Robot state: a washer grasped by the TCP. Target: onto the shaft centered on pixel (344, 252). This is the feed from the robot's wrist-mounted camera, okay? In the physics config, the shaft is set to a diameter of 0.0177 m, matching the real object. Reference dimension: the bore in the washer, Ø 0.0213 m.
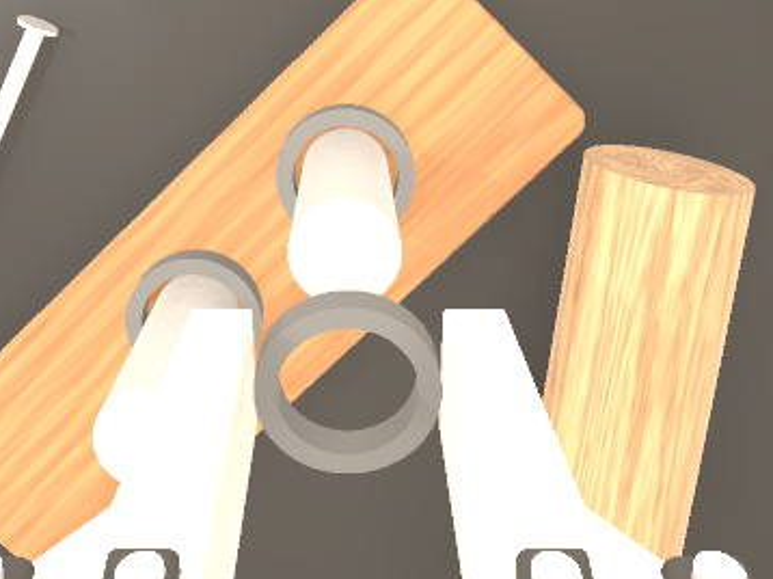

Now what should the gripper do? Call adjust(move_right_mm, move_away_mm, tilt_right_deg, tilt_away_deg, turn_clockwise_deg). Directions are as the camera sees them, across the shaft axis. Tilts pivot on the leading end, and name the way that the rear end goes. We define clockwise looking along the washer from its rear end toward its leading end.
adjust(-0.5, -18.3, 0, -5, 0)
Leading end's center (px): (347, 371)
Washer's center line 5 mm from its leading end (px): (347, 392)
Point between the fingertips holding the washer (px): (347, 370)
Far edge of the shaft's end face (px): (344, 306)
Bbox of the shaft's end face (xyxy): [288, 198, 401, 306]
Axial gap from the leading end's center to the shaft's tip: 0.2 cm
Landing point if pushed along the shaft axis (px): (347, 363)
